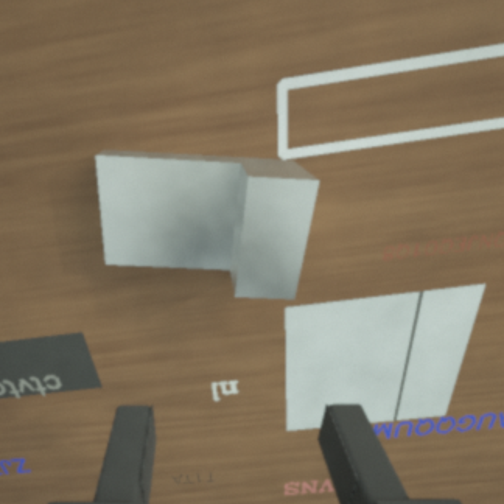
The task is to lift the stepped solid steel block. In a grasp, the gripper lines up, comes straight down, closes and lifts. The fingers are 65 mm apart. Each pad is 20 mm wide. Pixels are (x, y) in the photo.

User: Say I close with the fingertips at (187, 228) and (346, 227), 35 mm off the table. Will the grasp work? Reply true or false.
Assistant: true
